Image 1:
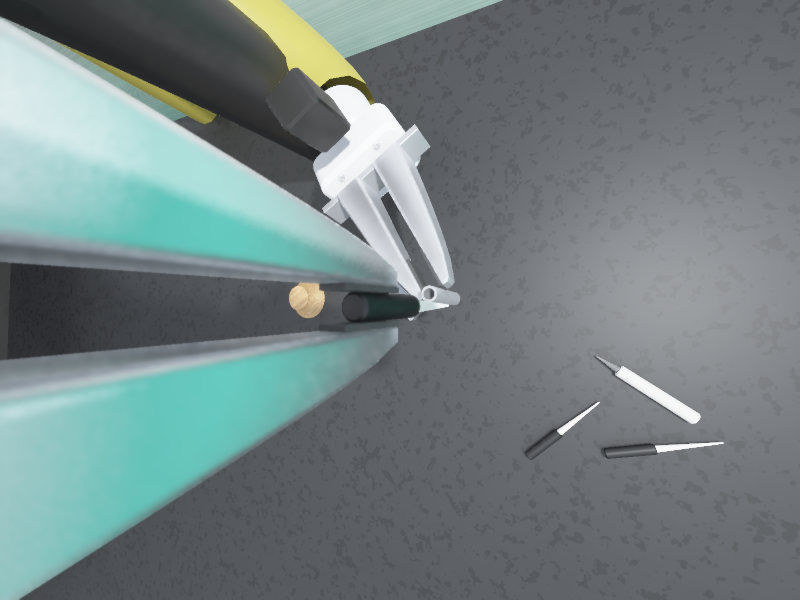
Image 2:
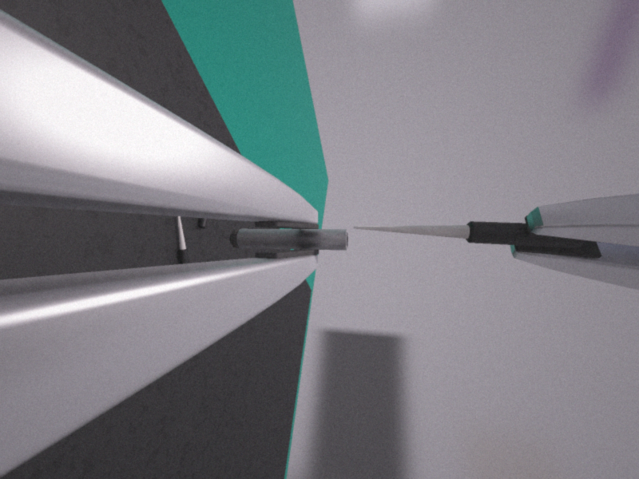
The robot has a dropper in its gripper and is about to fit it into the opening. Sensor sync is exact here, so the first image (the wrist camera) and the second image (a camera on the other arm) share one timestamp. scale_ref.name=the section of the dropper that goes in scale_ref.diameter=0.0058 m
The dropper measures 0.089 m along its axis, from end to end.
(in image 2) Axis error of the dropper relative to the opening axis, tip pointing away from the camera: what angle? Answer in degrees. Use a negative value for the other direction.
-1

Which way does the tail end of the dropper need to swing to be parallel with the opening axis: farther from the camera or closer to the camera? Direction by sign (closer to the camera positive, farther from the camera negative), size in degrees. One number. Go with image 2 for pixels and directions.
1
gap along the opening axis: 1.5 mm

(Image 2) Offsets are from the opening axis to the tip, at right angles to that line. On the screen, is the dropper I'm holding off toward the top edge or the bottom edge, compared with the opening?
top

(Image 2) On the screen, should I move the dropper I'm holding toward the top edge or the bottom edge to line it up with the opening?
bottom
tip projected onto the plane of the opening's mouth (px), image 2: (350, 227)
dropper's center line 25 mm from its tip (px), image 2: (410, 229)
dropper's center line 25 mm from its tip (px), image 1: (431, 305)
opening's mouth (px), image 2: (347, 239)
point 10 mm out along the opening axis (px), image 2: (371, 240)
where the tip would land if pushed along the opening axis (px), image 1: (448, 305)
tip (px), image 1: (447, 305)
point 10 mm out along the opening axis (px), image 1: (422, 292)

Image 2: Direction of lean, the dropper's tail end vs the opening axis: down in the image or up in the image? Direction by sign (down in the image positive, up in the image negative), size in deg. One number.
2

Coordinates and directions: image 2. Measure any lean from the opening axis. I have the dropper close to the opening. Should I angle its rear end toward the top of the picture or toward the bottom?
Top

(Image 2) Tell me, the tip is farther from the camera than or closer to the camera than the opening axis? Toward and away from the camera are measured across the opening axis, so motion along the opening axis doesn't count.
farther

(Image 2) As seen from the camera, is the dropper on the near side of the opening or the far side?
far
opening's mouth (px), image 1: (429, 293)
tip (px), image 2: (353, 227)
